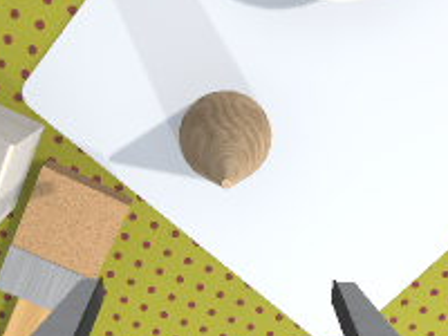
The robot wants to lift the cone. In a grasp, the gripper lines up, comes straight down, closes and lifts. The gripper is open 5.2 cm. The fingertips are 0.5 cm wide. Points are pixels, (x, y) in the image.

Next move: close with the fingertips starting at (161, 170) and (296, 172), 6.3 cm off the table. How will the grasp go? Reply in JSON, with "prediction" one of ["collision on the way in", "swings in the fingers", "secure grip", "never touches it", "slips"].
{"prediction": "secure grip"}
